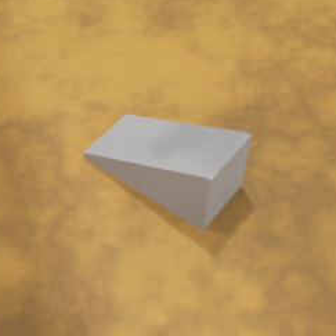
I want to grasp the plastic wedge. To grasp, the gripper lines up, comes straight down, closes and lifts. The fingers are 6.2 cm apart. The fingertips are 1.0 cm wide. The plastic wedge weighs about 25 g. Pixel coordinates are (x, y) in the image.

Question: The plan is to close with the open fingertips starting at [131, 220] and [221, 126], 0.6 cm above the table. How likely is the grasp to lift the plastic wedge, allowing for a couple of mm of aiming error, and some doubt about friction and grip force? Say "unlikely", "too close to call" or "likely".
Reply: likely
